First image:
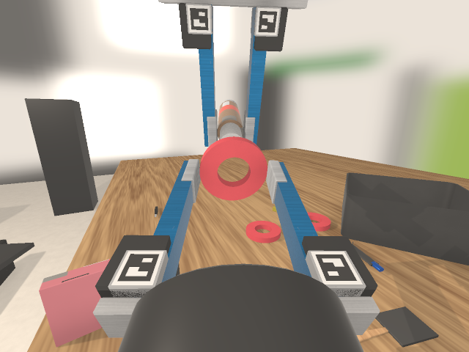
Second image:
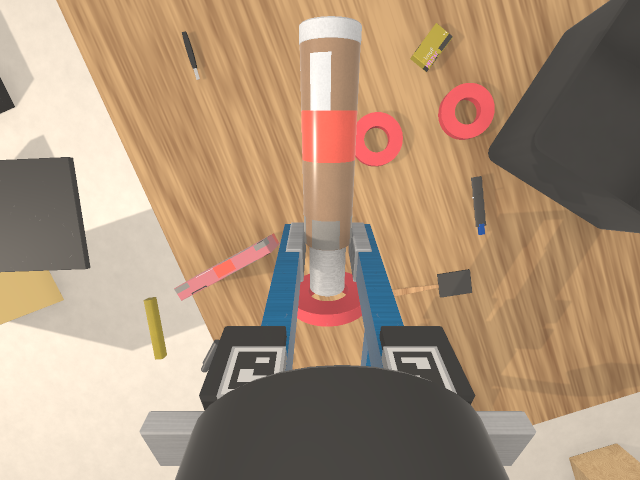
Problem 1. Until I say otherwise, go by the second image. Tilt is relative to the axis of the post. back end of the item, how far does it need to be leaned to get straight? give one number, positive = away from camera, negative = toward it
+2°

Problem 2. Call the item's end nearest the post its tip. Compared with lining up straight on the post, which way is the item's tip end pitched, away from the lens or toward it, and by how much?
Away from the lens, 2°

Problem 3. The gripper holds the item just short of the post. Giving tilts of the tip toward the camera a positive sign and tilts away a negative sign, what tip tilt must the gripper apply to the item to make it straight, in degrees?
+2°

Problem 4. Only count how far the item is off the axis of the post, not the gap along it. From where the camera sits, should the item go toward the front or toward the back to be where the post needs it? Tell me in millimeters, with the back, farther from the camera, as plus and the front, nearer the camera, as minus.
-16.7 mm

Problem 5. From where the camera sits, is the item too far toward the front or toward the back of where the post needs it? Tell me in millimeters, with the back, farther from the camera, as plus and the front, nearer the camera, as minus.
+16.7 mm

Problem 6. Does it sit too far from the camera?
Yes.

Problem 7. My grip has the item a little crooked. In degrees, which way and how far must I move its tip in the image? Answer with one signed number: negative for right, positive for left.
-3°

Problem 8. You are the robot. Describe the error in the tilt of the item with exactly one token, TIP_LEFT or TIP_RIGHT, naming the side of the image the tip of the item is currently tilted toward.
TIP_LEFT
